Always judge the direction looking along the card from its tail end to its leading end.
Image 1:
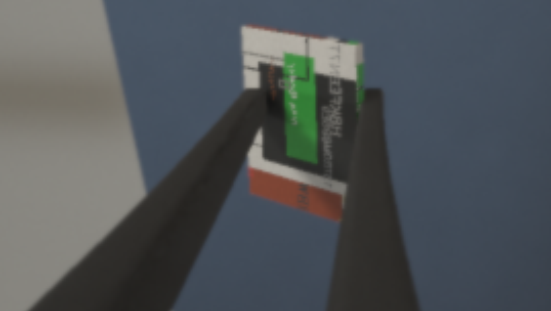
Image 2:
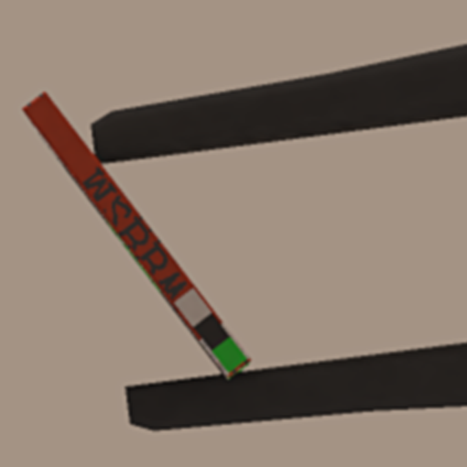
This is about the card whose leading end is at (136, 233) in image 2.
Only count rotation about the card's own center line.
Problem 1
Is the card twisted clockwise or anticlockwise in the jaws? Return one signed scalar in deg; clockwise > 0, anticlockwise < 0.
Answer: 30
